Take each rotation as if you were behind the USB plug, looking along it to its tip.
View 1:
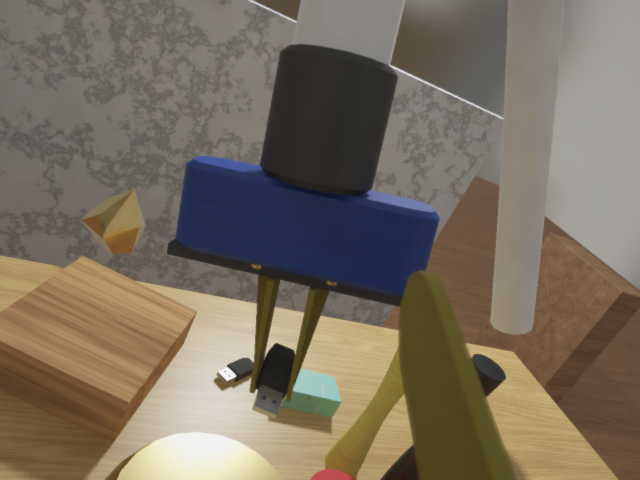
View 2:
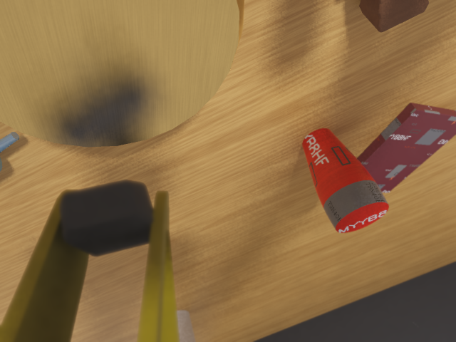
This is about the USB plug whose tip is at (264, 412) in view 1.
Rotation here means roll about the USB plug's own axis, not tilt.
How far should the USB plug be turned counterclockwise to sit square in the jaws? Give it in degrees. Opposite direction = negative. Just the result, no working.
-15
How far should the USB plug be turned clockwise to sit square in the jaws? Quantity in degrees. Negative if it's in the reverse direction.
15
